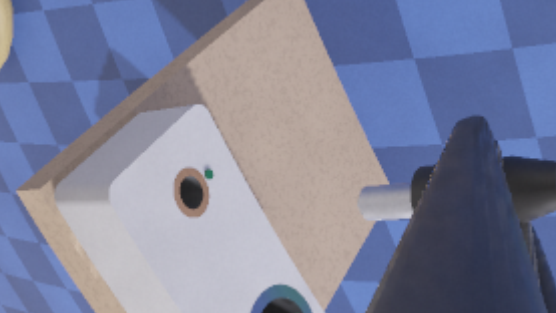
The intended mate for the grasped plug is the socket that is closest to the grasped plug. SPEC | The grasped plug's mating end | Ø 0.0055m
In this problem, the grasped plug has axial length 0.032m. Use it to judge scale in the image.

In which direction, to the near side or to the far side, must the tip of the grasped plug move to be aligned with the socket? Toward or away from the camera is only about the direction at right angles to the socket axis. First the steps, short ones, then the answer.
Leading end at (364, 203), socket at (191, 192)
Gap along the axis ≈ 34.0 mm
Pushed straight in, it lands at (206, 214)
Its miss has a component of 12.0 px to the far side
Scale that way ≈ 3.86 px/mm
Offset = 12.0 / 3.86 = 3.1 mm
So: Near side
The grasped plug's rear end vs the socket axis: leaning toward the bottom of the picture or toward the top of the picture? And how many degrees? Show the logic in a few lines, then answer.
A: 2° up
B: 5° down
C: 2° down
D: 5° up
Leading end at (364, 203)
30 mm back along its center line: (548, 186)
If it were straight, that would be at (546, 181)
The difference has a component of 5.6 px toward the bottom of the picture
At about 7.02 px/mm, that's 5.6 / 7.02 = 0.8 mm
Its rear end leans asin(0.8 / 30) = 2° that way, so its leading end points toward the top of the picture
So: C
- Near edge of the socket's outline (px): (179, 192)
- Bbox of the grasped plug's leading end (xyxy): [357, 191, 370, 215]
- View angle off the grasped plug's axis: 58°
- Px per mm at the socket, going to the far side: 3.9
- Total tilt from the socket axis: 2°
